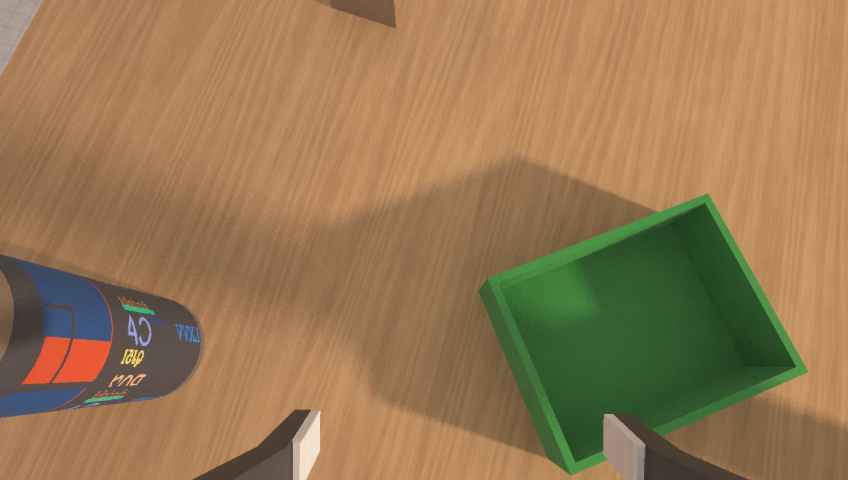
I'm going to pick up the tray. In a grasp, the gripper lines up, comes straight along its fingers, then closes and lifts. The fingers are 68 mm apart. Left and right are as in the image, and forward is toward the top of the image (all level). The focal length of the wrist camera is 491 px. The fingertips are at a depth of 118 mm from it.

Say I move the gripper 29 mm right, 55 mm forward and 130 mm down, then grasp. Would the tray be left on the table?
No

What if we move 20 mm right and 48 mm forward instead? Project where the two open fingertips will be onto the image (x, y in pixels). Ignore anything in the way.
(403, 238) and (659, 242)

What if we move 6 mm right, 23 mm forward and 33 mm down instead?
(362, 340) and (576, 343)

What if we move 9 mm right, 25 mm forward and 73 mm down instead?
(382, 339) and (553, 341)
